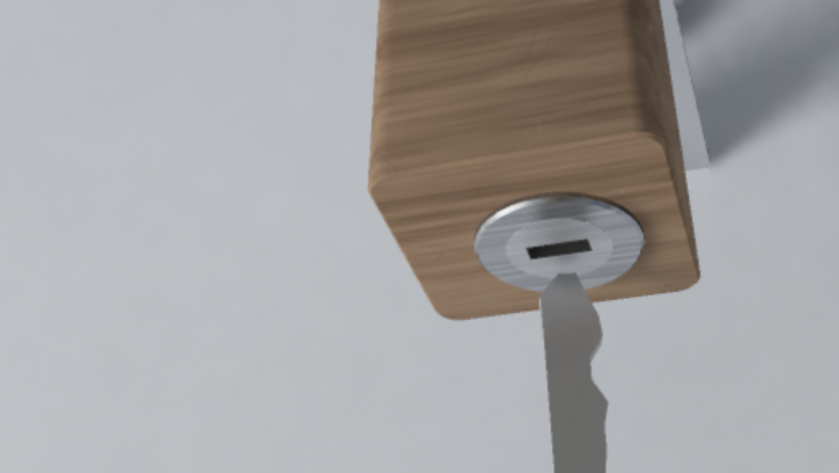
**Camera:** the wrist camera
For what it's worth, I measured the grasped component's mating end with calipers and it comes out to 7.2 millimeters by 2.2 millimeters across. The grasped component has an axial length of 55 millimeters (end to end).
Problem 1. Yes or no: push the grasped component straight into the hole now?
No. Turn the grasped component 16 degrees counterclockwise, as seen from its tail end. Shift the grasped component 0.8 mm left and 4.0 mm toward the camera. Then guide it straight in.
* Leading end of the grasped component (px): (566, 277)
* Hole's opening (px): (558, 249)
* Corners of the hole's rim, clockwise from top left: (525, 247), (587, 238), (592, 250), (530, 259)
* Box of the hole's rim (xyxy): [525, 238, 592, 259]
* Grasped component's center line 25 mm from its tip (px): (585, 470)
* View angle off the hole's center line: 57 degrees
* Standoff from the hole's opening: 1.6 mm
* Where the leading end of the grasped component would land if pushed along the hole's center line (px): (566, 266)
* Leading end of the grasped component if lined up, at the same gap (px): (559, 260)
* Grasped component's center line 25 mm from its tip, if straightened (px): (579, 471)
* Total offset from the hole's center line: 4.1 mm
